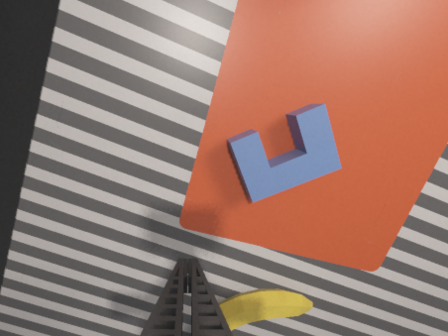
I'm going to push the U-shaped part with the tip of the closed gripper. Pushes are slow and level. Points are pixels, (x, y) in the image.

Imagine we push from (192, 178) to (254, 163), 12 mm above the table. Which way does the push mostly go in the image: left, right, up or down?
right

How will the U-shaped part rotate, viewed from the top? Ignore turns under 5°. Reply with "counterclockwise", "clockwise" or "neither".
neither
